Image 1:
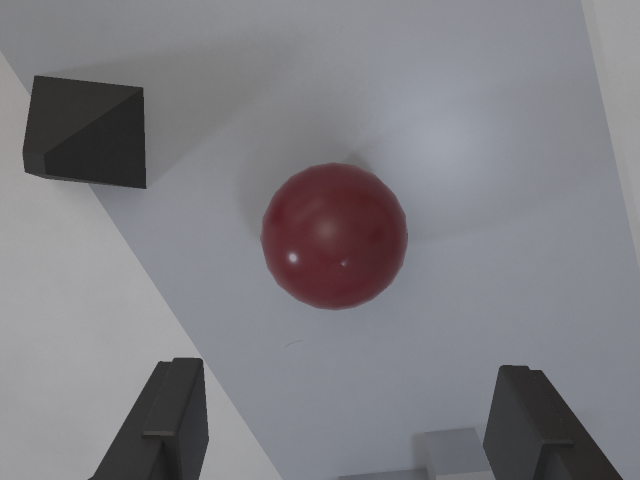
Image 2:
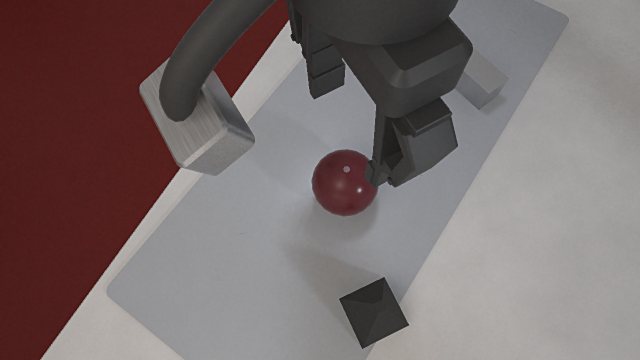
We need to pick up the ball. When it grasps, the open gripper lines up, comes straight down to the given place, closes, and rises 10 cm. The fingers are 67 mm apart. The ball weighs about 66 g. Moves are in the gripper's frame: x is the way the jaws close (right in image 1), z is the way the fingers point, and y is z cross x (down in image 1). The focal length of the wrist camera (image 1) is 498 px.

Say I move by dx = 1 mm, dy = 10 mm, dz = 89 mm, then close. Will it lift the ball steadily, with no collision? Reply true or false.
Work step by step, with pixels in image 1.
Open fingertips: (254, 269) and (418, 274)
Their height above the table: 36 mm
Way in: clear.
The fingers overlap it by 24 mm from their tips.
Width at the pads: 57 mm
Once gripped, the pads press on it about 15° from head-on.
Weight: about 66 g
Center of mass: (334, 236), 13 mm horizontally from the middle of where it's gripped
The pads can hold that.
Answer: true
